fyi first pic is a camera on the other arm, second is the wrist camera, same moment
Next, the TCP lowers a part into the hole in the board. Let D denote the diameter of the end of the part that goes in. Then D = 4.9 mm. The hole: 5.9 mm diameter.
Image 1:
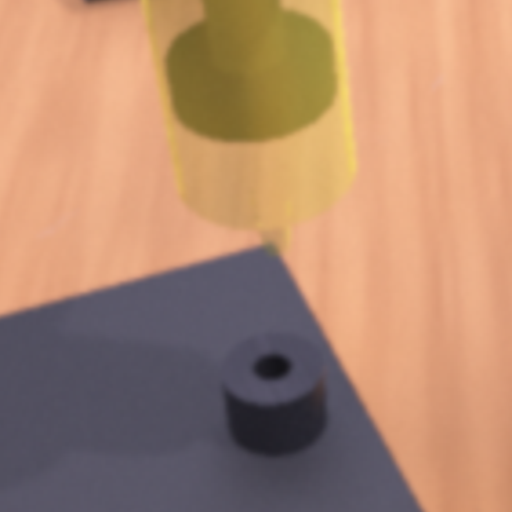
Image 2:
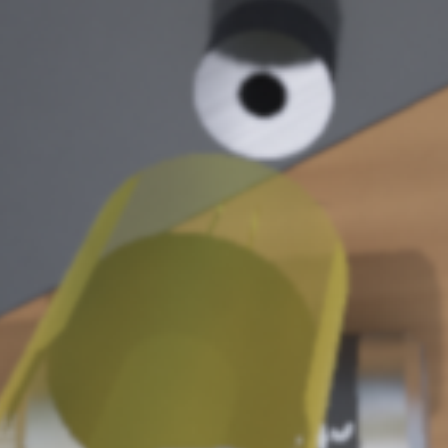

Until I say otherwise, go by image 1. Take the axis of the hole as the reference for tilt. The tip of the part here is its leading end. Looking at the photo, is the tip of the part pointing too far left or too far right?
It's pointing too far right.
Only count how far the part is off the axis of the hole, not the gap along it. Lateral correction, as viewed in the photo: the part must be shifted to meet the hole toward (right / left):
Left
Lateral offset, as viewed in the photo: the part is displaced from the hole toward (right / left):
Right
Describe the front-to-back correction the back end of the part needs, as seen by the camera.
Leaning away from the camera
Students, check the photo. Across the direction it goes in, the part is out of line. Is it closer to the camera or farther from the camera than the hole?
Closer
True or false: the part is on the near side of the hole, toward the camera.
True
